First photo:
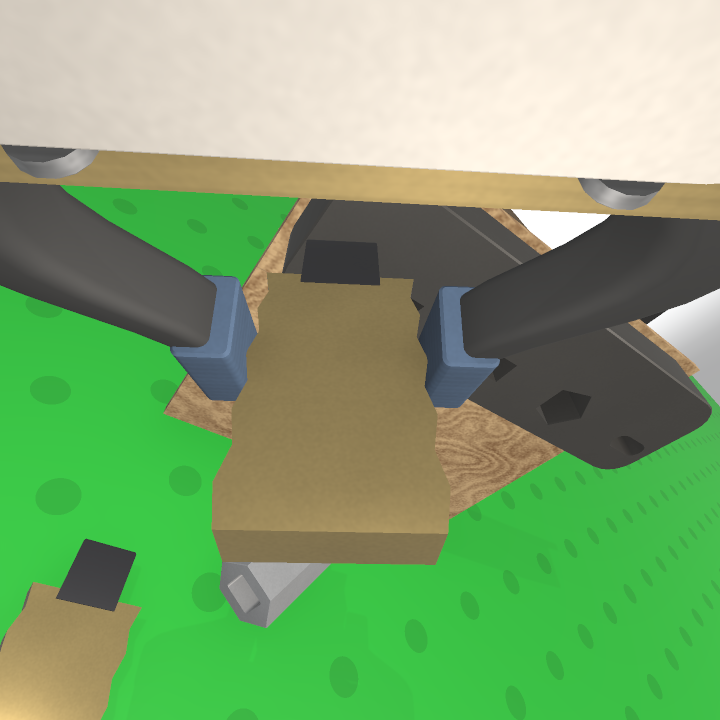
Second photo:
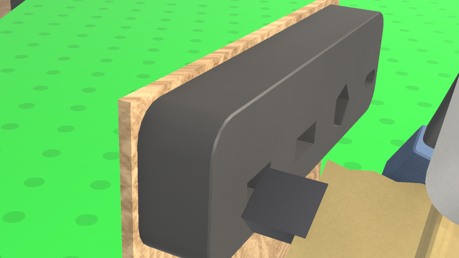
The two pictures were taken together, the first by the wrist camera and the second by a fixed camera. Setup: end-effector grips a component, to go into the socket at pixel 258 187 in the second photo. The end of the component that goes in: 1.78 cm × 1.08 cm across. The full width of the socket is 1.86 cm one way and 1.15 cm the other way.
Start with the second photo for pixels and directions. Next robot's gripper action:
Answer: Turn the component 32 deg clockwise, as seen from its rear end. Move the component 4.5 mm toward the top of the picture and 26.2 mm away from the viewer. Then slide it straight in.
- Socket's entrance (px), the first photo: [389, 304]
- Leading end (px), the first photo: [341, 258]
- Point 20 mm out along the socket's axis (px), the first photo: [394, 346]
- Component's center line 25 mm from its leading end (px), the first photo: [339, 316]
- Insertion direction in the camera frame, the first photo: [-0.01, -0.68, 0.73]
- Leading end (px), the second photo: [256, 201]
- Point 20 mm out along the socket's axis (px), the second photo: [314, 203]
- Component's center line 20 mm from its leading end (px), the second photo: [320, 220]
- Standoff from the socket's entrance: 10.3 mm
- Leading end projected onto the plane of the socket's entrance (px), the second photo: [224, 192]
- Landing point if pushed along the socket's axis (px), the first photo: [342, 239]
